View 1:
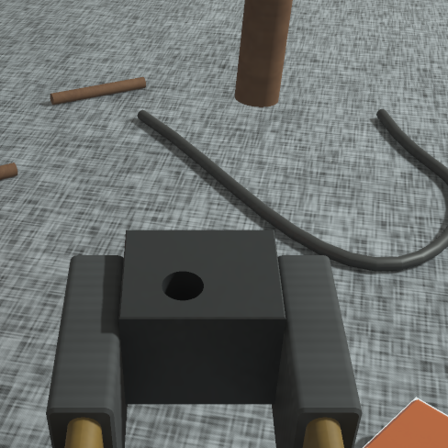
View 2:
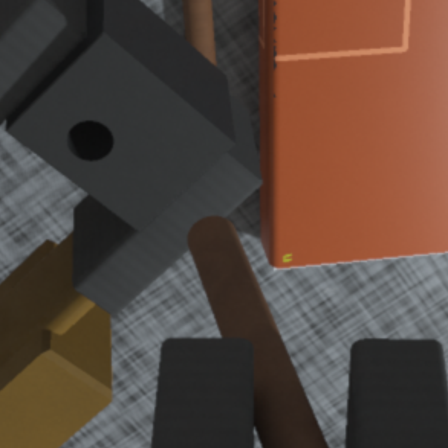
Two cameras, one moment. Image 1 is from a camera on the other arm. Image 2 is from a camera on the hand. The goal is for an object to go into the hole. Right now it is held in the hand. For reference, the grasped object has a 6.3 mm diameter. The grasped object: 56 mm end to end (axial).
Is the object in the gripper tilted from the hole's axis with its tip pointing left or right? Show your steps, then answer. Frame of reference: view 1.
Tip at (256, 98)
10 mm back along its center line: (265, 28)
If it were straight, that would be at (261, 33)
The difference has a component of 4.1 px right
At about 7.4 px/mm, that's 4.1 / 7.4 = 0.6 mm
Its tail end leans asin(0.6 / 10) = 3° that way, so its tip points left
=> Left
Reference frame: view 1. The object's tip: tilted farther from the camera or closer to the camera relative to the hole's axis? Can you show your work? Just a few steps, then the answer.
If it were straight, the object would be seen about 59° from end-on
It's seen about 68° from end-on
Its tail end leans 68 - 59 = 9° farther from the camera, so its tip points closer to the camera
=> Closer
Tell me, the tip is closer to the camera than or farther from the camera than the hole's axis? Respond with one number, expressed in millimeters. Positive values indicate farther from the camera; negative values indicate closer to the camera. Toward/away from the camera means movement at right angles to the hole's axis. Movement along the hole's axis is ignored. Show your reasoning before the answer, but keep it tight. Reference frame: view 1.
View 1: tip at (256, 98), hole at (182, 285)
View 2: tip at (211, 237), hole at (90, 141)
Let g be the gap along the axis, d the offset away from view 1's camera, and s the offset to the right in view 1
s ≈ 9.9 mm
In view 1 it looks 26.9 mm out along the axis: 0.72 g + 0.7 d - 0.04 s = 26.9
In view 2 it looks 11.2 mm out along the axis: 0.5 g - 0.64 d + 0.59 s = 11.2
Solving: g = 26.2 mm, d = 12.1 mm
=> 12.1
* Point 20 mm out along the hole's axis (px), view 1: (182, 181)
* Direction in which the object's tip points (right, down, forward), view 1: [-0.06, 0.82, 0.57]
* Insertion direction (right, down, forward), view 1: [0.00, 0.73, 0.69]
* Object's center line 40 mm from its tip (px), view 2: (289, 433)
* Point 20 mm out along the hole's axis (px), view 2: (87, 219)
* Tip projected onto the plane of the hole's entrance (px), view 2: (201, 133)
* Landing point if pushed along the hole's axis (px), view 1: (246, 237)
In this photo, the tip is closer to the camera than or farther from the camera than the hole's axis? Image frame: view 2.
Closer
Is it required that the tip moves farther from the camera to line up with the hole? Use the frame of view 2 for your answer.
Yes
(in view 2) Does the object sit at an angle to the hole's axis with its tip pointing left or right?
Left
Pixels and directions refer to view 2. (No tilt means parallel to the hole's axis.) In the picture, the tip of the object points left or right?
left
